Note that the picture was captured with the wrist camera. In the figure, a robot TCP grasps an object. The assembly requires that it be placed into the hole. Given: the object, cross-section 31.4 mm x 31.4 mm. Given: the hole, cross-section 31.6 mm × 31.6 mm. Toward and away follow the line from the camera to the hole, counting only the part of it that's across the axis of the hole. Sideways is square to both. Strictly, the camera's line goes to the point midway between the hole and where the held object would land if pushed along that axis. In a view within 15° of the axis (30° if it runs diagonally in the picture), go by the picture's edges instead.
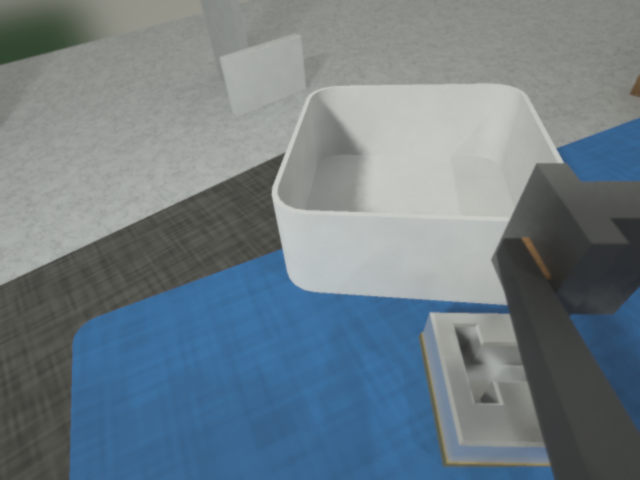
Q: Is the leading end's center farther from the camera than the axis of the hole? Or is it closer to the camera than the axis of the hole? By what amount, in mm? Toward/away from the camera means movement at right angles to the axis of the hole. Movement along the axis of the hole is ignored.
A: 7 mm farther
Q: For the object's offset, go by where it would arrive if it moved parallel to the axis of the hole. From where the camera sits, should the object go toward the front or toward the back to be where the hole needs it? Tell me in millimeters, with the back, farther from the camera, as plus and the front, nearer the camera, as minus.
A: -7 mm
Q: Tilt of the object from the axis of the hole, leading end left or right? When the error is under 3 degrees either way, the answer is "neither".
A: neither
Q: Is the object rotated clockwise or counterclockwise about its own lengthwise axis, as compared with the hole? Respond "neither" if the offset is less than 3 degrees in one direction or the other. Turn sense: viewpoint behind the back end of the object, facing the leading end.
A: neither
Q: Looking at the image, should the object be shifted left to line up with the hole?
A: Yes
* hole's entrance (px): (505, 361)
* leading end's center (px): (553, 295)
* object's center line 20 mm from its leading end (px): (583, 254)
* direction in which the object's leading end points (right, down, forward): [0.00, 0.70, 0.71]
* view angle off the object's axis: 46.3 degrees
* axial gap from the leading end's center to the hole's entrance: 35 mm
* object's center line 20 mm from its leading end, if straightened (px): (582, 252)
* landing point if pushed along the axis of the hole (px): (516, 351)
